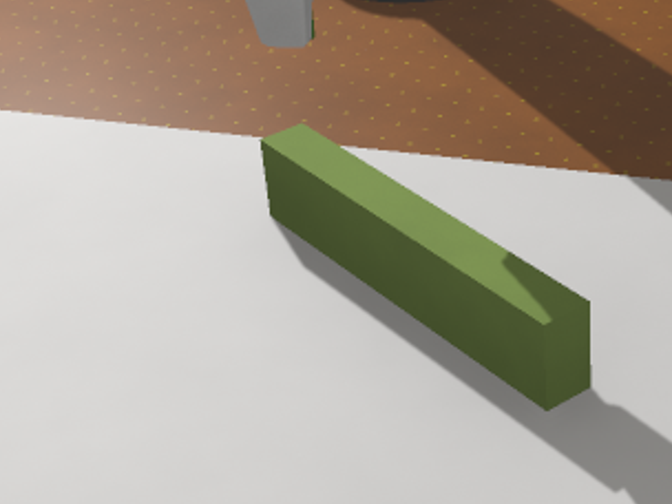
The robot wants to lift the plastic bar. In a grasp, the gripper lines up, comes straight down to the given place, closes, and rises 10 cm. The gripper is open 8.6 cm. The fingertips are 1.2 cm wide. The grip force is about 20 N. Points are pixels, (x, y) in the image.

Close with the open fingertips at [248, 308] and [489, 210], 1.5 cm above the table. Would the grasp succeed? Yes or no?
Yes
